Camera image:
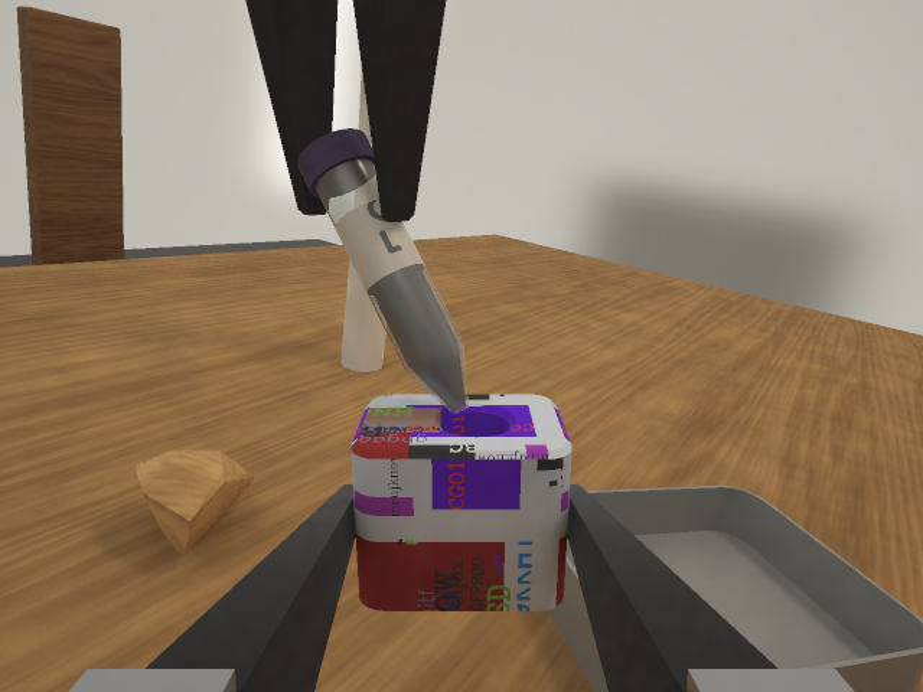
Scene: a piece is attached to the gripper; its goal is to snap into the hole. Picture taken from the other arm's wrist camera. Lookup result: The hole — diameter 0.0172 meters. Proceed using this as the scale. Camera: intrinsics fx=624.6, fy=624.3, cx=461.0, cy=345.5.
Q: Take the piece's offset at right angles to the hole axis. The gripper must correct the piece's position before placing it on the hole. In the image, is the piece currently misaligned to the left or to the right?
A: To the left
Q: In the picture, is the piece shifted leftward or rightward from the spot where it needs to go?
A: It's shifted leftward.
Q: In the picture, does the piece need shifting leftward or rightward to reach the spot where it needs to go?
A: It needs shifting rightward.
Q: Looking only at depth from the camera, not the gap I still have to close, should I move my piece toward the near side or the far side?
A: Toward the near side.
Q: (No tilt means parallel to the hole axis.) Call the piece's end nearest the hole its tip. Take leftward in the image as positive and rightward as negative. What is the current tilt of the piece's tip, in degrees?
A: -27°
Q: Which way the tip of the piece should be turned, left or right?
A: It should be turned to the left.
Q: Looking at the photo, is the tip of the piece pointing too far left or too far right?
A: It's pointing too far right.
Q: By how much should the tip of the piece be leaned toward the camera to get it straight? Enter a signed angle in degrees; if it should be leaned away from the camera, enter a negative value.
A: -23°
